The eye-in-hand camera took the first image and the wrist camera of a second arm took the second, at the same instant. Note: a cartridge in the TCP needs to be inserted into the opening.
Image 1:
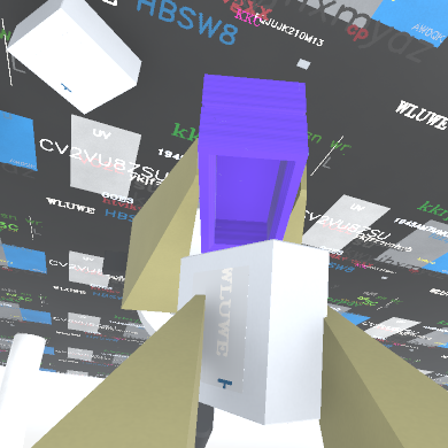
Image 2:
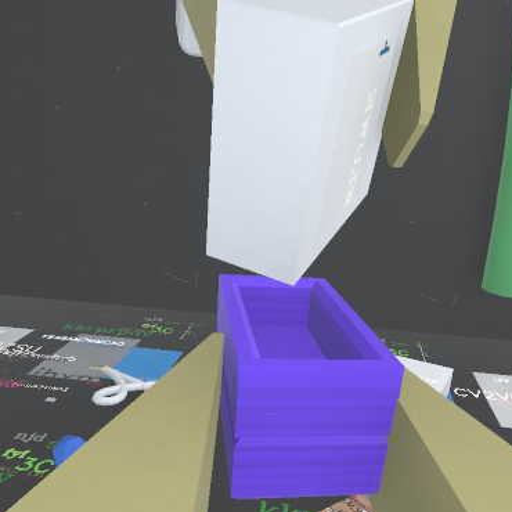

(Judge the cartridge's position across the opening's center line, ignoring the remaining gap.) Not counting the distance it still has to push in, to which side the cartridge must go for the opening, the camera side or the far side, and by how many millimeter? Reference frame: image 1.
To the far side, 5.9 mm.

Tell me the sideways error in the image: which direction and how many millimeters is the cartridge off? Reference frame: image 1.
Right, 0.8 mm

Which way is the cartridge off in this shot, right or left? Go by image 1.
It's off to the right.

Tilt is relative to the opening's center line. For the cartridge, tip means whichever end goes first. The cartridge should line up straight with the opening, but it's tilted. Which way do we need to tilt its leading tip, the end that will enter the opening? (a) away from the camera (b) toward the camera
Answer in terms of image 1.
a

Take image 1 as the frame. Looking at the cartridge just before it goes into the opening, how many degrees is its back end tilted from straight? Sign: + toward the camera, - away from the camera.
-19°

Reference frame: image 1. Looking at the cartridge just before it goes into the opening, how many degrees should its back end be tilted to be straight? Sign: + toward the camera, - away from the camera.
+19°

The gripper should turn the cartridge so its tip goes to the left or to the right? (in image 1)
So the tip goes to the left.

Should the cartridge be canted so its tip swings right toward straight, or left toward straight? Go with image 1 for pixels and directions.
Left

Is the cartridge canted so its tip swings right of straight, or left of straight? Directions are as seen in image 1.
Right
